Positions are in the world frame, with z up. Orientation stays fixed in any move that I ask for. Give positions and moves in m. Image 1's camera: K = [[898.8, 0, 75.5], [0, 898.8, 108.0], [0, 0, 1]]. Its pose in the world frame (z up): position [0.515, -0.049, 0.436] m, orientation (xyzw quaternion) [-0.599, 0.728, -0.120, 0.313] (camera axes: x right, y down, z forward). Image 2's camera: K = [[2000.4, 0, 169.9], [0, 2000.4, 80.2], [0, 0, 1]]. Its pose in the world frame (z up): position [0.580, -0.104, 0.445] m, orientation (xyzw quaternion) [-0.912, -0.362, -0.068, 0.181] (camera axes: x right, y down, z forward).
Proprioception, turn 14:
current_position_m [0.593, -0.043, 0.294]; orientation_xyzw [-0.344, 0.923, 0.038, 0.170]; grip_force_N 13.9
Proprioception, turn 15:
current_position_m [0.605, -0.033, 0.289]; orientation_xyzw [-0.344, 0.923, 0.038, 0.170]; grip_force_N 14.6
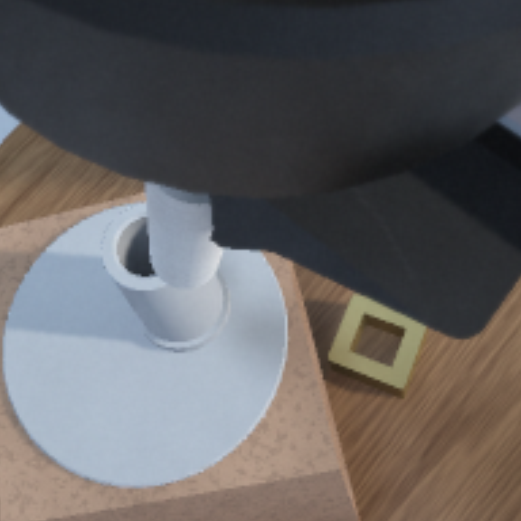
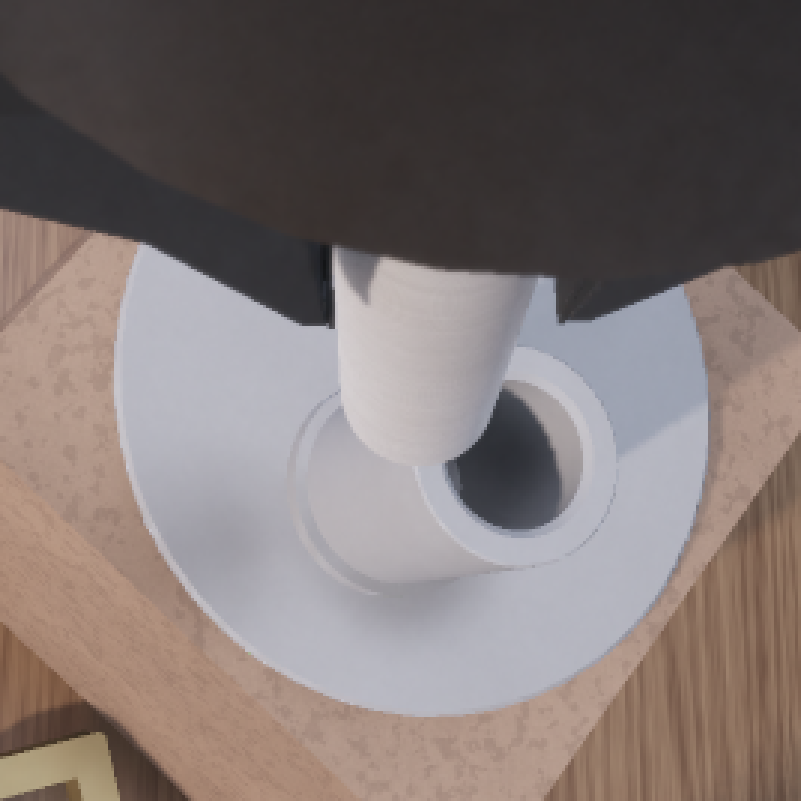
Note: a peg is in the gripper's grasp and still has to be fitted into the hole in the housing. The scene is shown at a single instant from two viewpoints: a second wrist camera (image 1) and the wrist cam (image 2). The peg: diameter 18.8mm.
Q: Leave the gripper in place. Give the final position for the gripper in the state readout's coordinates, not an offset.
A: [0.605, -0.033, 0.289]
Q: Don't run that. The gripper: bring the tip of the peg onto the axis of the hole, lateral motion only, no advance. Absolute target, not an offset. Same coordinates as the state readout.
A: [0.628, -0.017, 0.289]
